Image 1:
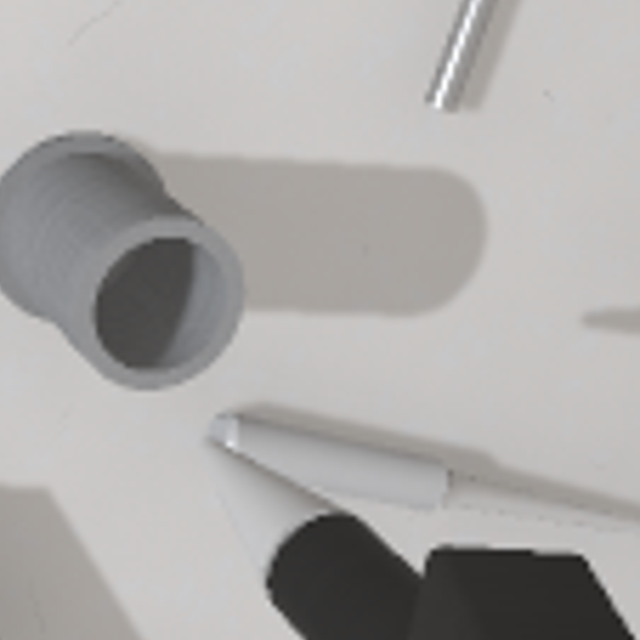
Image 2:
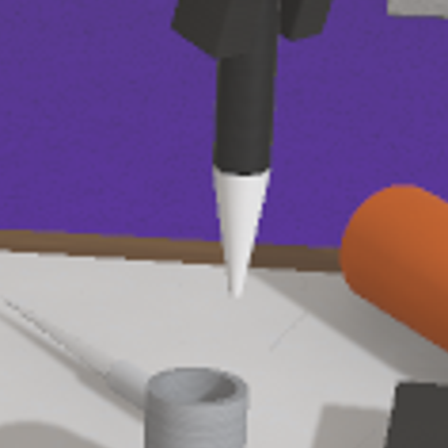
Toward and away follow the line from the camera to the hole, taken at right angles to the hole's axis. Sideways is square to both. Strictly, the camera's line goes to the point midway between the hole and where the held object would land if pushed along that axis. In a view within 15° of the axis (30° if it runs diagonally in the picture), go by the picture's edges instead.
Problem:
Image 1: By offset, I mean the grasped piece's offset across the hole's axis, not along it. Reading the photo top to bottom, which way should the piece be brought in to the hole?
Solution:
Toward the top
